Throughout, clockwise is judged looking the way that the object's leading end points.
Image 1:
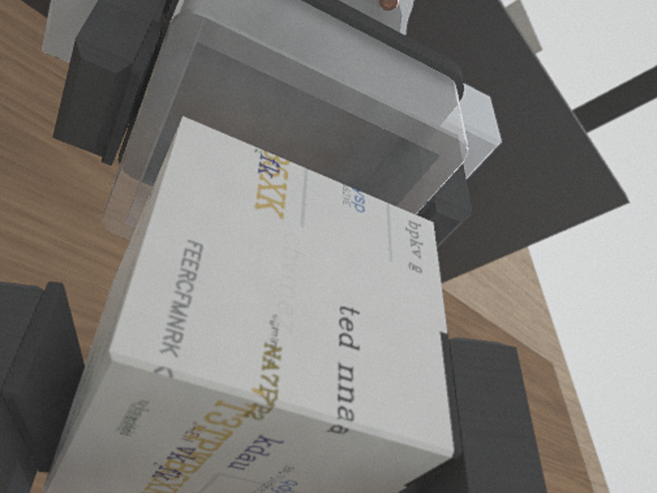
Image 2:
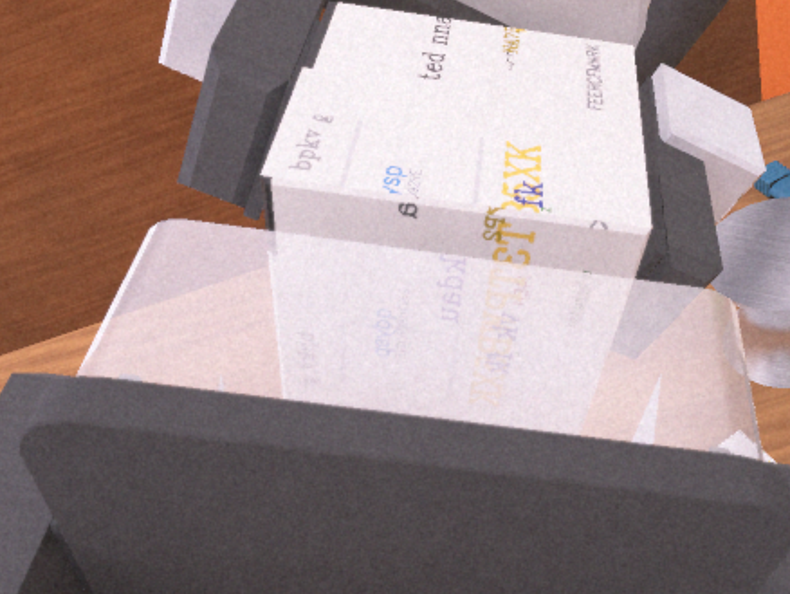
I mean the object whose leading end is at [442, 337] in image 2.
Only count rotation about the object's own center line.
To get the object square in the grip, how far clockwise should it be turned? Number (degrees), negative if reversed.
-19
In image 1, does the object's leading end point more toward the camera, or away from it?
away
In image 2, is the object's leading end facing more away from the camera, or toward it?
toward
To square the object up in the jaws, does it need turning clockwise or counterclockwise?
counterclockwise
